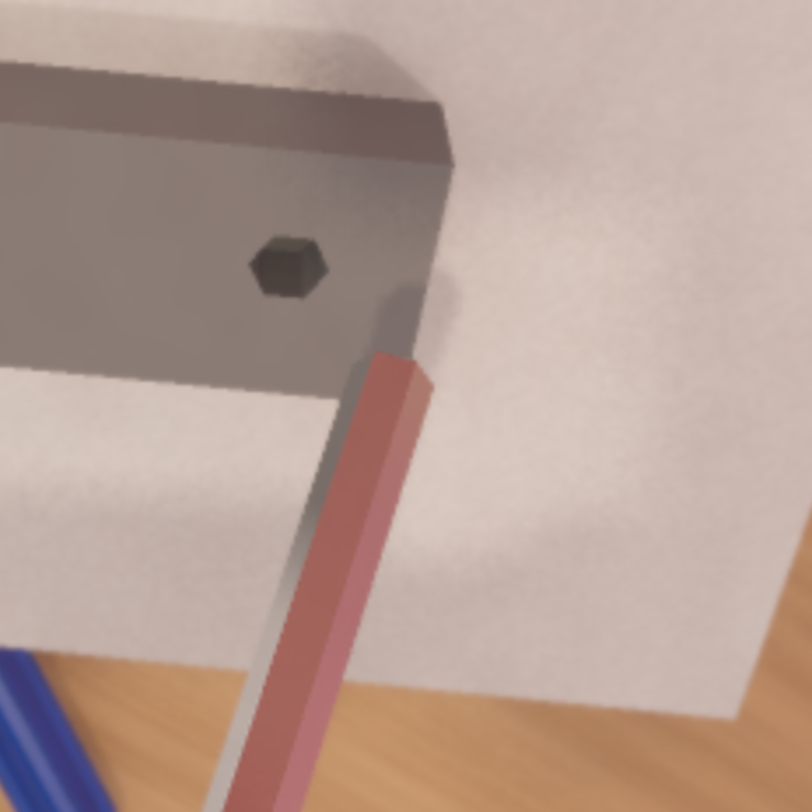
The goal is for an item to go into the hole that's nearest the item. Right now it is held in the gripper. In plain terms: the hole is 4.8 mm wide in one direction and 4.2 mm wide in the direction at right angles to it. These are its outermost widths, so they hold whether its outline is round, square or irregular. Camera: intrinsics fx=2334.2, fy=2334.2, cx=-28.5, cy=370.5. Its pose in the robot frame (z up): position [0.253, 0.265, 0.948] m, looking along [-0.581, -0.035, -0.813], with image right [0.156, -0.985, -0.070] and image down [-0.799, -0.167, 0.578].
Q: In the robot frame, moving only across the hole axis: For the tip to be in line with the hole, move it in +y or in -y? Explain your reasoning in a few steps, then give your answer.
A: Move right ≈ -5.1 mm, along [0.33, -0.95, 0.00]
Move away from the camera ≈ 5.2 mm, along [-0.95, -0.33, 0.00]
y: -5.1 × -0.95 + 5.2 × -0.33 = 3.1 mm
Answer: +y
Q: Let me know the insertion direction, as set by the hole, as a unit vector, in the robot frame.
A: [0.00, 0.00, -1.00]
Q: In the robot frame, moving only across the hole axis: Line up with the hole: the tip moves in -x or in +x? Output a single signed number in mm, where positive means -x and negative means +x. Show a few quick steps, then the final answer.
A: Move right ≈ -5.1 mm, along [0.33, -0.95, 0.00]
Move away from the camera ≈ 5.2 mm, along [-0.95, -0.33, 0.00]
x: -5.1 × 0.33 + 5.2 × -0.95 = -6.6 mm
Answer: 6.6
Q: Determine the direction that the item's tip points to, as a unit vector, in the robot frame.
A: [0.44, -0.22, -0.87]
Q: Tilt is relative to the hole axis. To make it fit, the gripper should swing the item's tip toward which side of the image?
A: Left
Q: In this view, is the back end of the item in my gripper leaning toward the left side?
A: Yes
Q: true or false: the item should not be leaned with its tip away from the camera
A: false
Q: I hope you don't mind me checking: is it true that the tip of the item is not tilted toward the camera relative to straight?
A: No
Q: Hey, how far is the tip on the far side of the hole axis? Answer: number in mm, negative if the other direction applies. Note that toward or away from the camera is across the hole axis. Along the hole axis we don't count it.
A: -5.2
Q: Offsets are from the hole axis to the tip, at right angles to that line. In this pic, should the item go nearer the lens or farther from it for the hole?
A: Farther
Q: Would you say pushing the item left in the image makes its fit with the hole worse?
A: No
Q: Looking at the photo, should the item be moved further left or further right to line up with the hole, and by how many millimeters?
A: Further left, 5.1 mm
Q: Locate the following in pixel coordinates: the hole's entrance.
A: [288, 267]
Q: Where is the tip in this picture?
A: [394, 371]
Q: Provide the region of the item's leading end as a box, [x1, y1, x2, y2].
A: [355, 348, 434, 393]
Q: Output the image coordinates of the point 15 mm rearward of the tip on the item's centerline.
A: [311, 627]
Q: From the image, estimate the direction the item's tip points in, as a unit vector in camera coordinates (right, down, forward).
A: [0.35, -0.82, 0.46]
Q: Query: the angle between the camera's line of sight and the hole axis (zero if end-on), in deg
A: 33
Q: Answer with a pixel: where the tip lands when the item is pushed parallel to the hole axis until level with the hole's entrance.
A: [369, 182]
